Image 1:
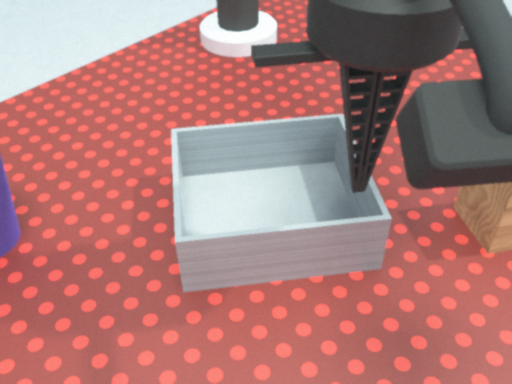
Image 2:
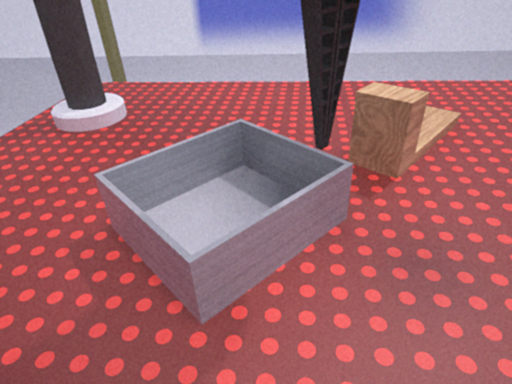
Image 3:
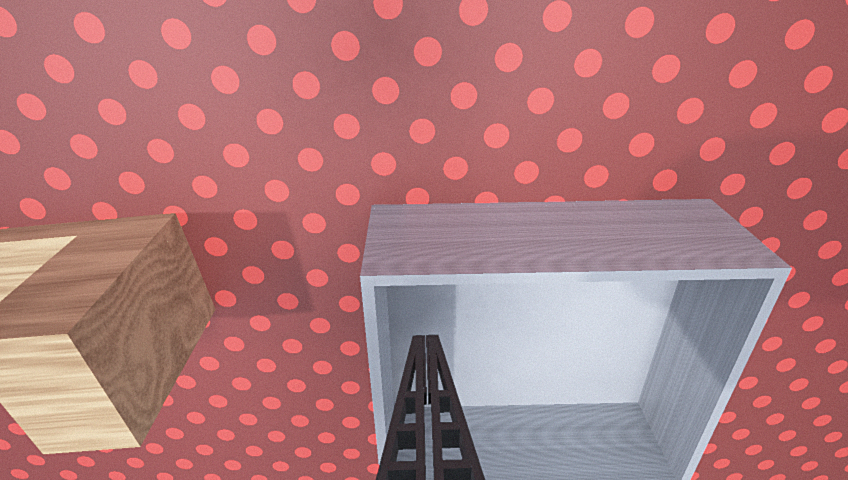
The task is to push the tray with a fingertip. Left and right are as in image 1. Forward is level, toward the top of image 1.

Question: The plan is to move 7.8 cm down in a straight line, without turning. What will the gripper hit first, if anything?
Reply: The tray
